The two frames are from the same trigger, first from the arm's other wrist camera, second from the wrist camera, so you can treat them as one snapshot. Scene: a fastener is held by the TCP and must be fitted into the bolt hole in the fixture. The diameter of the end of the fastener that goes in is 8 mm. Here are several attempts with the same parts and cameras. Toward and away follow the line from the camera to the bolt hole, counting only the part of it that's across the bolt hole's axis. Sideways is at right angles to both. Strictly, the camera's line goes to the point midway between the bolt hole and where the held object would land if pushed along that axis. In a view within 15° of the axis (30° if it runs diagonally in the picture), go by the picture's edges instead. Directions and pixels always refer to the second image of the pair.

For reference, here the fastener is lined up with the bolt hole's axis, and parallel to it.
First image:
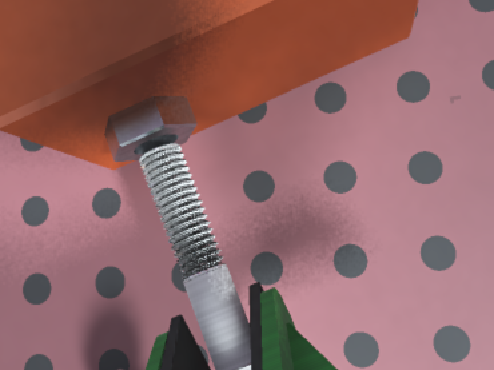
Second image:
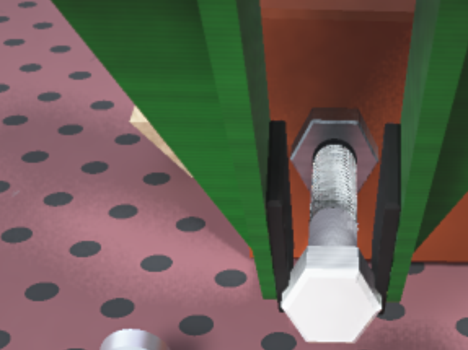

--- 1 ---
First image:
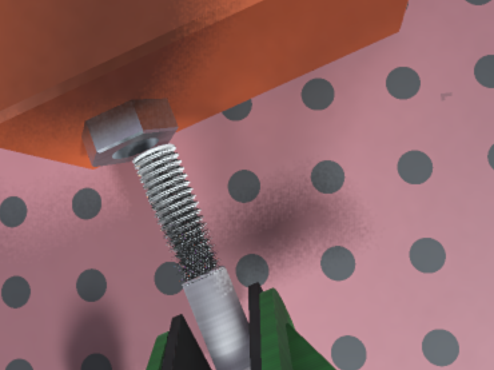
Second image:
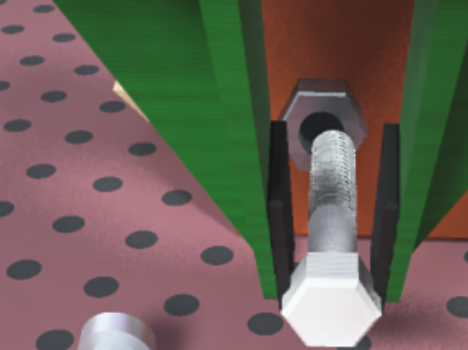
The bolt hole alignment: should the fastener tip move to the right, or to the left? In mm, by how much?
Left, 2 mm
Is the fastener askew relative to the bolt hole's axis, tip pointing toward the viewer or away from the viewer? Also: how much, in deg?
Toward, 2.2°

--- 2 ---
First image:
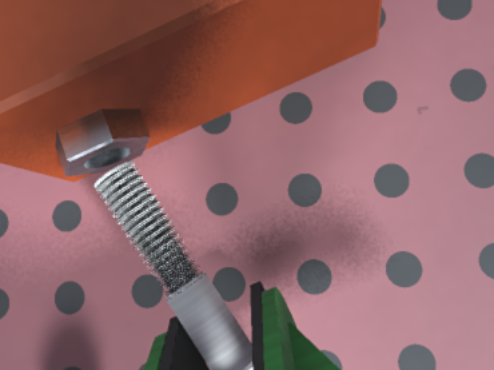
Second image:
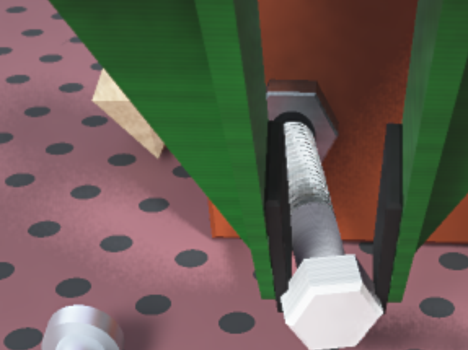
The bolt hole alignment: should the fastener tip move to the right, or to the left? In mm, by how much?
0 mm
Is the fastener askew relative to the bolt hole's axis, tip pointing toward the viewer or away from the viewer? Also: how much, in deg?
Toward, 6.9°

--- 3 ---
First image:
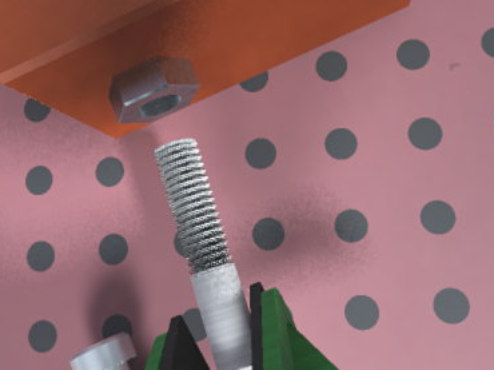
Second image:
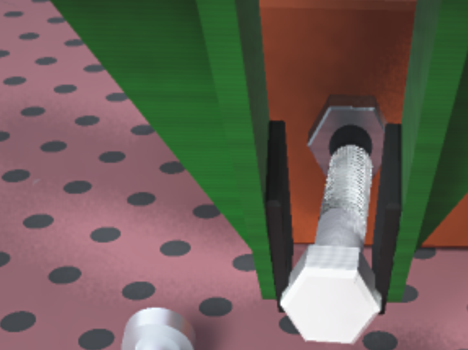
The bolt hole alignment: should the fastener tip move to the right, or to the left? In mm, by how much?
0 mm
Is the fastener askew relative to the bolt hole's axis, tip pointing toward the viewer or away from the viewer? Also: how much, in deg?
Away, 0.3°

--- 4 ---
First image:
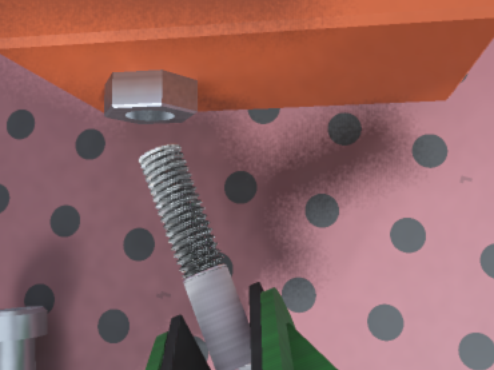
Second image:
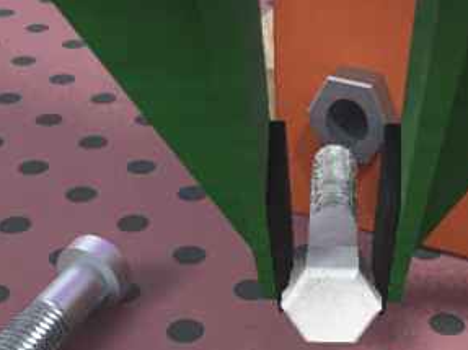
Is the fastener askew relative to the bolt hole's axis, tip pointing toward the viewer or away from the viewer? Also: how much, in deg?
Away, 14.8°
